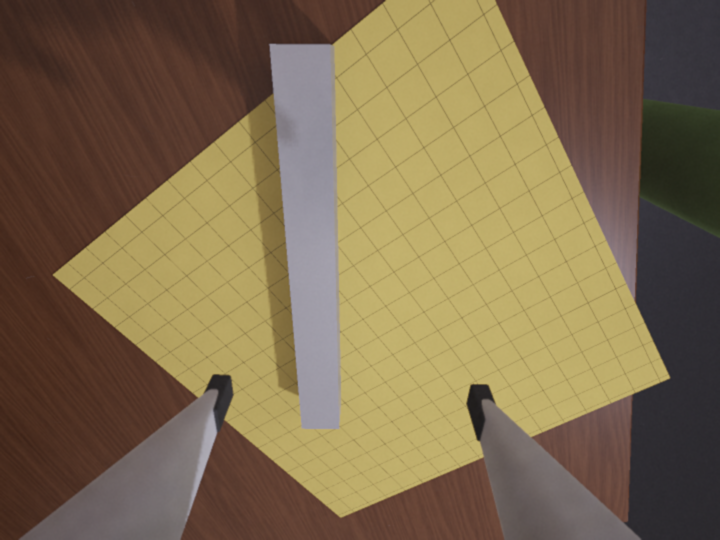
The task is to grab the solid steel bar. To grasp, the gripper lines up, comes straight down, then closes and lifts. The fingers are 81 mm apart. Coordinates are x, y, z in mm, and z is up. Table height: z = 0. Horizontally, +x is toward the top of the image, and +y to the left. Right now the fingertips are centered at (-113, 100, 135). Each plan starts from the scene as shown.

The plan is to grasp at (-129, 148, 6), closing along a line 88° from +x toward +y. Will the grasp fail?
No

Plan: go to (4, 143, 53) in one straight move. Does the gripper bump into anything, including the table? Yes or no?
No

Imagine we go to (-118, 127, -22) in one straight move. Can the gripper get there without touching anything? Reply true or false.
false

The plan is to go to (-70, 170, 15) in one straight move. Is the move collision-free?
No
